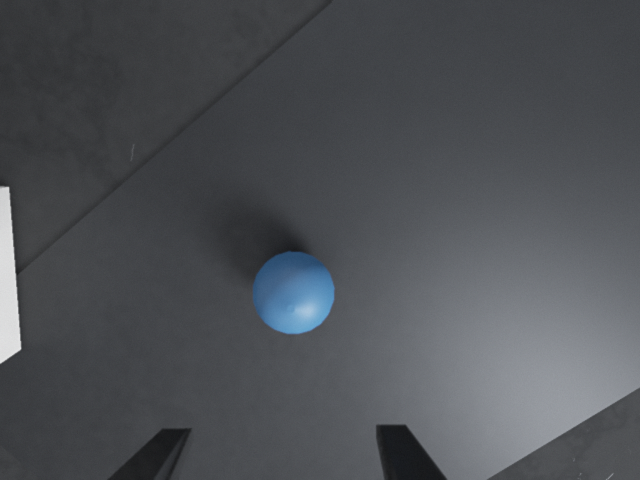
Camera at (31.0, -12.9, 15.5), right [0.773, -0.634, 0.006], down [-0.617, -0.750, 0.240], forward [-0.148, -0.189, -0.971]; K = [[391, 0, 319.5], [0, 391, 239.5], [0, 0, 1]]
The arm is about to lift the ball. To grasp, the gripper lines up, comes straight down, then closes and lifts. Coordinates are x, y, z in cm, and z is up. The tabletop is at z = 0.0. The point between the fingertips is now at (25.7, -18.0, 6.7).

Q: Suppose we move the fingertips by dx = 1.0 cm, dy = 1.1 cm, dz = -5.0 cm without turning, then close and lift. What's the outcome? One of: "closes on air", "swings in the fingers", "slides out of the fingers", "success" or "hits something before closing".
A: success

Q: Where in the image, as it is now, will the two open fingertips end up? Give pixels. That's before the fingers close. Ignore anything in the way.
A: (234, 304) and (360, 302)

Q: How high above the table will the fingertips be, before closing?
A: 1.7 cm

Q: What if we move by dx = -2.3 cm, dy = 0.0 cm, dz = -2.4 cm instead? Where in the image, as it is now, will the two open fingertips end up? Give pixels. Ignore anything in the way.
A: (165, 419) and (310, 417)

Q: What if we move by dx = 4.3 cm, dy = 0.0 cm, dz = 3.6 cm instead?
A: (323, 447) and (627, 442)

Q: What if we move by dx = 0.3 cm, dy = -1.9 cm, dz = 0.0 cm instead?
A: (248, 473) and (425, 470)

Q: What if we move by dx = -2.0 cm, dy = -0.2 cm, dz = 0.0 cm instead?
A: (147, 479) and (323, 475)
